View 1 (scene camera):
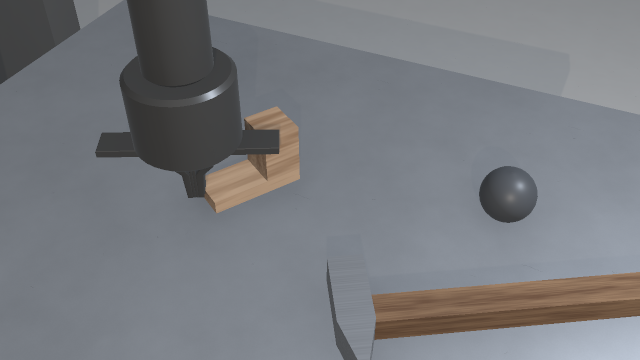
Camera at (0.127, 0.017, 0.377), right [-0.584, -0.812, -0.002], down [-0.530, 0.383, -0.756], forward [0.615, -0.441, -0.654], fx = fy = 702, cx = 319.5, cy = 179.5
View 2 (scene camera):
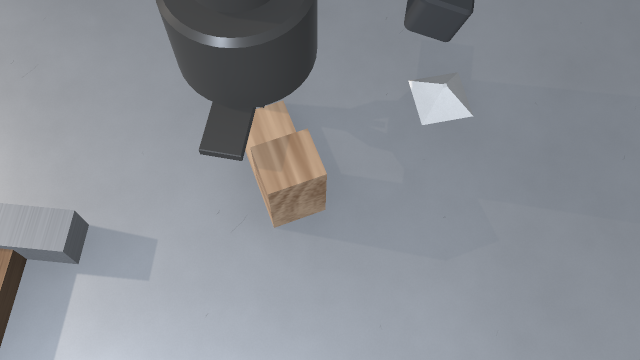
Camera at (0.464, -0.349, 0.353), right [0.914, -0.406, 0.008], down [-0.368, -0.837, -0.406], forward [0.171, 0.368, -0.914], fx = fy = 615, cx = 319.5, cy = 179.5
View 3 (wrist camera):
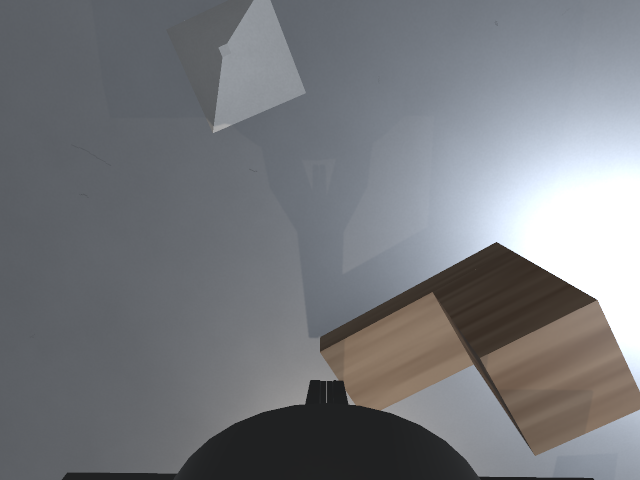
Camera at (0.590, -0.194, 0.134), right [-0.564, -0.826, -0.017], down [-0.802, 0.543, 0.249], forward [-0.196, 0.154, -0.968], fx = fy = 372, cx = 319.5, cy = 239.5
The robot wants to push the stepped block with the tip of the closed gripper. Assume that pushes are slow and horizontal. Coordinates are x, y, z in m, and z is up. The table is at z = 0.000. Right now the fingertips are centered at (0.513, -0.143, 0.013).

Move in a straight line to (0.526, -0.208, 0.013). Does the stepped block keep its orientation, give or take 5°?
No

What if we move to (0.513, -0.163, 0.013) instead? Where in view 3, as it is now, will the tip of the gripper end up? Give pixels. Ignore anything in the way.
(371, 370)
